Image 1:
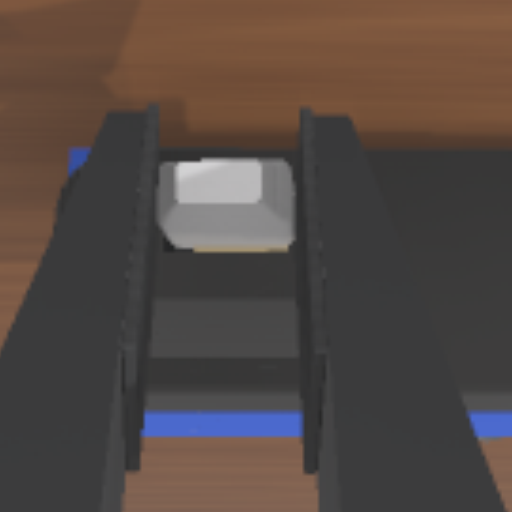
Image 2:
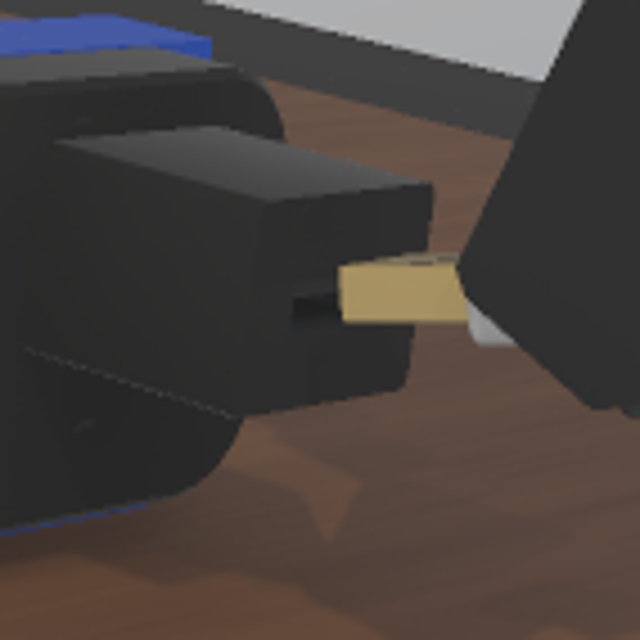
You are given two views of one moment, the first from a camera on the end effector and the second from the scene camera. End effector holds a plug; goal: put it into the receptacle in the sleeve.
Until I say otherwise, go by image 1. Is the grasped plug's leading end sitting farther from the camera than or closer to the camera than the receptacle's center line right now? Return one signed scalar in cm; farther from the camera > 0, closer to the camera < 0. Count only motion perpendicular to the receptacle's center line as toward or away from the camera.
-0.31

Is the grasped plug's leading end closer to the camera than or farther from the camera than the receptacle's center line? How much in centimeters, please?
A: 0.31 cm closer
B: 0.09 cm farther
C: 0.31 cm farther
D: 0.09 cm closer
A

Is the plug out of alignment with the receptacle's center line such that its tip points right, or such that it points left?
Right

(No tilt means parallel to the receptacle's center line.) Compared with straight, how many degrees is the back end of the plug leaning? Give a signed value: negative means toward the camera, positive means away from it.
-13°

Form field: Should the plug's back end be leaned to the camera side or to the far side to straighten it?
The back end should be leaned 13° to the far side.

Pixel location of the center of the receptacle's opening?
(209, 235)

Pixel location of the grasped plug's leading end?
(241, 234)

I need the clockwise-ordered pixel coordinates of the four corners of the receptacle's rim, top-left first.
(163, 217), (256, 217), (256, 252), (161, 252)

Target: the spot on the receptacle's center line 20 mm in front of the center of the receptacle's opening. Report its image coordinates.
(205, 166)

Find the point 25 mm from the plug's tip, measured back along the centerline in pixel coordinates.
(222, 191)

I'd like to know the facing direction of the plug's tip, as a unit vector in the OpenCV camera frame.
[0.05, 0.30, 0.95]

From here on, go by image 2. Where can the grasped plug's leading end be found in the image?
(375, 287)

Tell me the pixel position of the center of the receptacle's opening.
(336, 298)

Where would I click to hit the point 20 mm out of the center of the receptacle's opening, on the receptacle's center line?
(542, 358)

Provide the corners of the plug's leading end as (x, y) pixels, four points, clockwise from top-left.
(337, 266), (409, 254), (412, 308), (340, 321)

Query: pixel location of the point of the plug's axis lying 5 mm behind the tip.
(430, 287)

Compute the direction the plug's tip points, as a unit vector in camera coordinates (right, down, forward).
[-0.76, 0.05, 0.65]

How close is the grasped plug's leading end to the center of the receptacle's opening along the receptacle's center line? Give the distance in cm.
0.63 cm

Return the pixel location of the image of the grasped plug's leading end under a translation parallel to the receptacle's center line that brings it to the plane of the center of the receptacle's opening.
(312, 269)

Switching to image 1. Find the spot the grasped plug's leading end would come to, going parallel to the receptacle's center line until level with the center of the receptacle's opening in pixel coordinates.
(241, 254)

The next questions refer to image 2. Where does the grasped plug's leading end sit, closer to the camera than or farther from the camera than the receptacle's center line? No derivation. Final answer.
Closer
